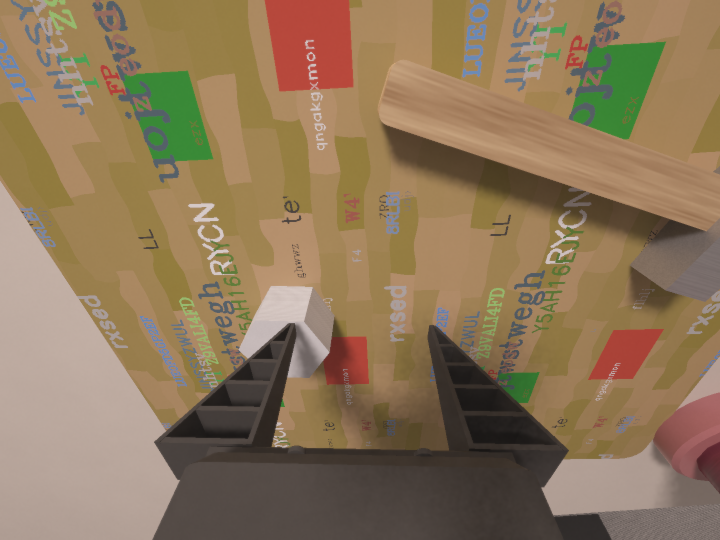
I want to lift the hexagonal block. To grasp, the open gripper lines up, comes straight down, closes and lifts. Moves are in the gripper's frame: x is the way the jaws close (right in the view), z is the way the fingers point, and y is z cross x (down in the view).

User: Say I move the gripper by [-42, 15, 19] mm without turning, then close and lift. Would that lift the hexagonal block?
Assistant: Yes

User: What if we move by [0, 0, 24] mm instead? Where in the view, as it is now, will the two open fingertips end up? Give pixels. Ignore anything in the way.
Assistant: [304, 299] and [421, 301]
